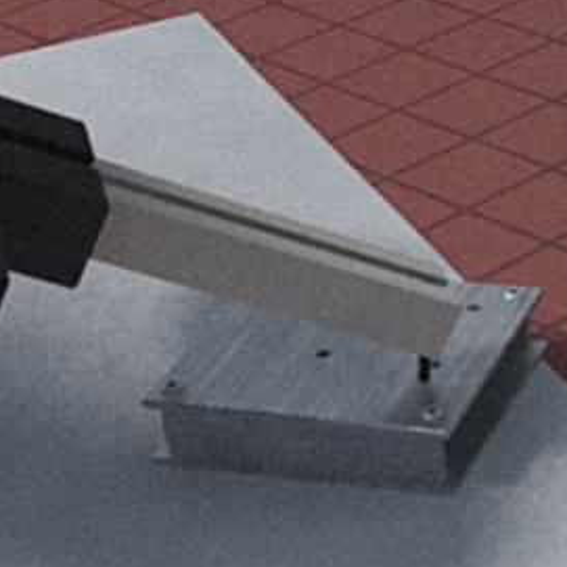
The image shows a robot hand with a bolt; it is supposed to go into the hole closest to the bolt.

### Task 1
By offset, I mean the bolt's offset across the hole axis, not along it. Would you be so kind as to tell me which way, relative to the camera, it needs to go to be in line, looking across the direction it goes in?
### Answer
Away from the camera
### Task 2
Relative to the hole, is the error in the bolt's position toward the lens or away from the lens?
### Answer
Toward the lens
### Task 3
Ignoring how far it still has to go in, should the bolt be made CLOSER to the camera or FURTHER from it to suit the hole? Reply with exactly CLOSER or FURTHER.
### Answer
FURTHER
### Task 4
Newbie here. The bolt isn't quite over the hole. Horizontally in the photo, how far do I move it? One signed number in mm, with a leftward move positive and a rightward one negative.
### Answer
-2.7 mm
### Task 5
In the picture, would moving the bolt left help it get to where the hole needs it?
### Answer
No
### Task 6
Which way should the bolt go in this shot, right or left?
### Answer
It should go right.
